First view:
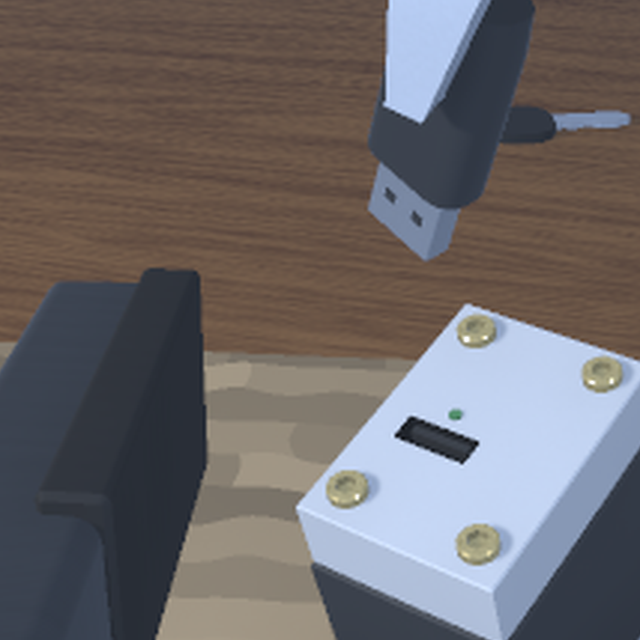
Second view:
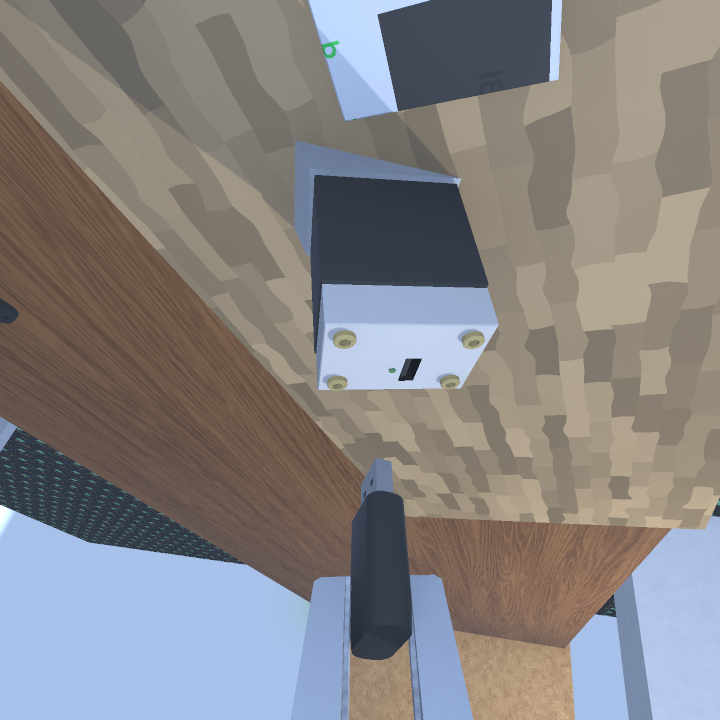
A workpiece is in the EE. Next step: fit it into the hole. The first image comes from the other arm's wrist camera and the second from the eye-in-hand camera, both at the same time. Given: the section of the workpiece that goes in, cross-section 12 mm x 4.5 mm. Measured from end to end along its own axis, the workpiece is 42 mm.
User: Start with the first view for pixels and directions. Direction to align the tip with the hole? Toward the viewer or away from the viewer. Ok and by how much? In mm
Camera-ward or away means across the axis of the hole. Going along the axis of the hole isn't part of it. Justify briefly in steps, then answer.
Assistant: The first view: tip at (407, 230), hole at (436, 439)
The second view: tip at (375, 473), hole at (409, 369)
Let g be the gap along the axis, d the offset away from the first view's camera, and s the offset to the right in the first view
s ≈ 2.1 mm
In the first view it looks 29.2 mm out along the axis: 0.67 g + 0.74 d - 0.01 s = 29.2
In the second view it looks -13.6 mm across the axis (right is positive): -0.91 d - 0.41 s = -13.6
Solving: g = 28.2 mm, d = 14.0 mm
Final answer: 14.0 mm toward

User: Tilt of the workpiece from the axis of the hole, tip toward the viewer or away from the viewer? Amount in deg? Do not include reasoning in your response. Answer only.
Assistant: 7 degrees away

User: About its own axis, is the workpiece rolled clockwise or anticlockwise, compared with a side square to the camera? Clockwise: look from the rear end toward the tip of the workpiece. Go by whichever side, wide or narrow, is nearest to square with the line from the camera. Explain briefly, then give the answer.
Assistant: Across its tip, its midline runs from (378, 204) to (436, 256)
Square to the camera, that would run from (365, 218) to (449, 241)
So it's rolled about 36° clockwise
Final answer: Clockwise

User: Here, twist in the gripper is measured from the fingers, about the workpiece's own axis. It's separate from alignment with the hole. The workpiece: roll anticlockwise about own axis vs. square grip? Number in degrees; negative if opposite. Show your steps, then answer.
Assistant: Across its tip, its midline runs from (378, 204) to (436, 256)
Square in the fingers, that would run from (369, 212) to (446, 248)
So it's rolled about 21° clockwise
Final answer: -21

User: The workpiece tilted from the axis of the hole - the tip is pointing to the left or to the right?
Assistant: Left

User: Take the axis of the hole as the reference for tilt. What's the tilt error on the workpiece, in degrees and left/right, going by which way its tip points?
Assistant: 19° left

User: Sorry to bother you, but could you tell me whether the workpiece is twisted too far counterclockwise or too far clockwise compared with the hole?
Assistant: Clockwise

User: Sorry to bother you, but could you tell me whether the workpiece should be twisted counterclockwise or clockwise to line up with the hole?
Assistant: Counterclockwise

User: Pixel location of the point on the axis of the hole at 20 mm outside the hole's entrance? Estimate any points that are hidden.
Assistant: (415, 342)

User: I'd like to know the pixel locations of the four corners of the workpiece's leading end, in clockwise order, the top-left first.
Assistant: (366, 210), (390, 198), (448, 250), (425, 263)

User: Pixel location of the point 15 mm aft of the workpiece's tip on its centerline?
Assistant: (429, 151)

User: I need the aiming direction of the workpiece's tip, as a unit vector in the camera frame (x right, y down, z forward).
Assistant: [-0.18, 0.70, 0.69]

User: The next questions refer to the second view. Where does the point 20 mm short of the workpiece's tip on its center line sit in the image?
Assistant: (377, 540)

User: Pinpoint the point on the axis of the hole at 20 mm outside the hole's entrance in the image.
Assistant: (420, 432)

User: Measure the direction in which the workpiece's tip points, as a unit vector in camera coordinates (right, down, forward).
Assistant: [-0.01, -0.60, 0.80]

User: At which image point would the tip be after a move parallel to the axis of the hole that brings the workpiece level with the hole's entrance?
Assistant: (366, 383)

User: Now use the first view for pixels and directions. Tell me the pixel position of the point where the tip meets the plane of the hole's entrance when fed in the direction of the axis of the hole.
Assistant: (436, 369)
